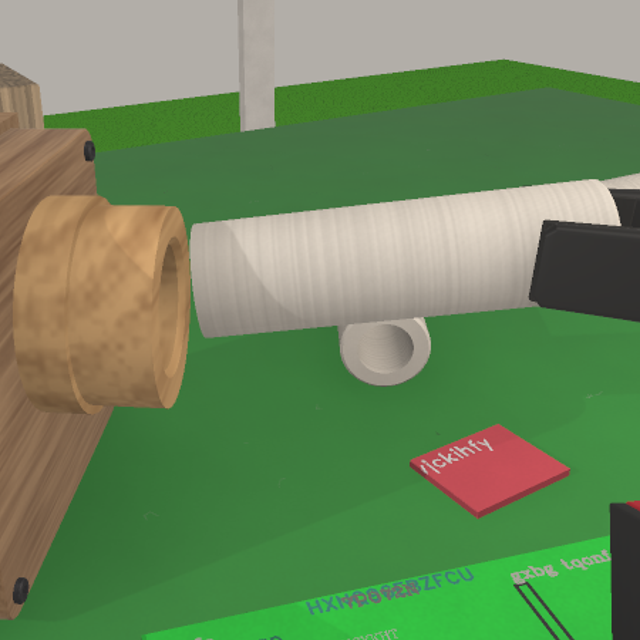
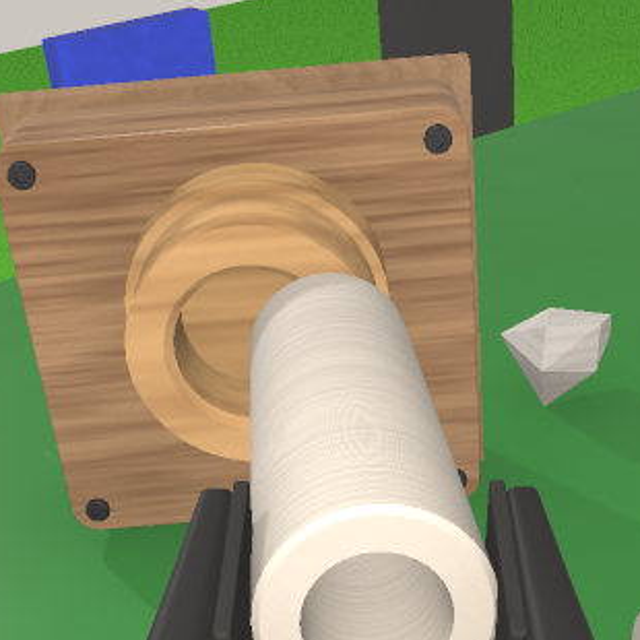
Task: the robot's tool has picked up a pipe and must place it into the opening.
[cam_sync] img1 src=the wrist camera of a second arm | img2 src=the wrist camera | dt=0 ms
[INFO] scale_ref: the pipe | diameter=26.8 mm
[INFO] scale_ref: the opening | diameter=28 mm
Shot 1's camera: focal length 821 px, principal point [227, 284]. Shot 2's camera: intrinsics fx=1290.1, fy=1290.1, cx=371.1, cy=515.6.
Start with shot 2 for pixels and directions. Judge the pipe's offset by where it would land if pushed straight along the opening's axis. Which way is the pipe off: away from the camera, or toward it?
toward
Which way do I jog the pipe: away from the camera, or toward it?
away
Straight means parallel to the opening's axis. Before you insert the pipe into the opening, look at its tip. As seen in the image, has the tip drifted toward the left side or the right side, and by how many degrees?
The left side, 2 degrees
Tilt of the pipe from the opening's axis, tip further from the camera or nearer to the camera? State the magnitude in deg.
7 degrees further
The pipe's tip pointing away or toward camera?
away
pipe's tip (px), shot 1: [200, 280]
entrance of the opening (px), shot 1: [173, 307]
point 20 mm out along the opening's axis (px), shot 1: [263, 309]
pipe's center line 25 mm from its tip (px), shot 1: [307, 269]
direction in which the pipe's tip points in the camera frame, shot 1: [-0.99, 0.10, 0.11]
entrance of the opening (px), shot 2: [254, 350]
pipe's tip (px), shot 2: [329, 350]
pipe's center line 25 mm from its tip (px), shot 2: [338, 403]
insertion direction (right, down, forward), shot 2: [-0.03, -0.54, 0.84]
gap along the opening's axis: 4 mm
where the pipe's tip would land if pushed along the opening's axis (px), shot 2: [329, 340]
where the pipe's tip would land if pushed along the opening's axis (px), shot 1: [183, 280]
